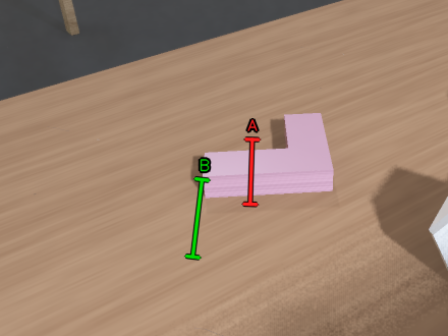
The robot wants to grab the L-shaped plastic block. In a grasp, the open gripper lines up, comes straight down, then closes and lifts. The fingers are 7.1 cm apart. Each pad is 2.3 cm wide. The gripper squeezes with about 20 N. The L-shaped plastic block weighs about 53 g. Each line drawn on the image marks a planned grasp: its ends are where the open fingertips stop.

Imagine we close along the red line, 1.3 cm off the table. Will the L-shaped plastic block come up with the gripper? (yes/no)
yes
